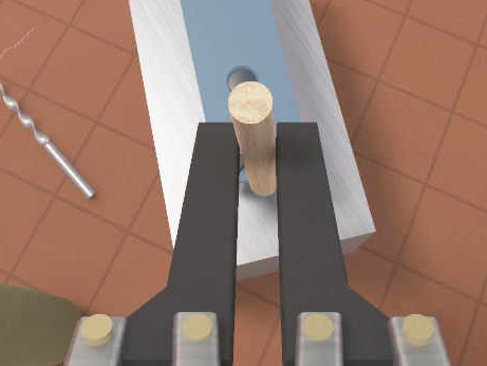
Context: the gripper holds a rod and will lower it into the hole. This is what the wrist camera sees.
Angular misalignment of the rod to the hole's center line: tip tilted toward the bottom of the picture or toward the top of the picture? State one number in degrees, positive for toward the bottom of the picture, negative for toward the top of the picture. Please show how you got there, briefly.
Tip at (264, 181)
50 mm back along its center line: (255, 132)
If it were straight, that would be at (265, 132)
The difference has a component of 0.5 px toward the top of the picture
At about 4.73 px/mm, that's 0.5 / 4.73 = 0.1 mm
Its top leans asin(0.1 / 50) = 0° that way
Answer: 0
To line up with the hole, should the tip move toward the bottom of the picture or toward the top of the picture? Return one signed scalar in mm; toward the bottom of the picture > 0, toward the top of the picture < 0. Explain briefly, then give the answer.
Tip at (264, 181), hole at (242, 80)
Gap along the axis ≈ 9.1 mm
Pushed straight in, it lands at (263, 187)
Its miss has a component of 106.6 px toward the bottom of the picture
Scale that way ≈ 3.37 px/mm
Offset = 106.6 / 3.37 = 31.6 mm
Answer: -31.6
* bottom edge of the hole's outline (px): (242, 94)
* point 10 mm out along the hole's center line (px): (242, 69)
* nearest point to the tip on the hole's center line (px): (242, 70)
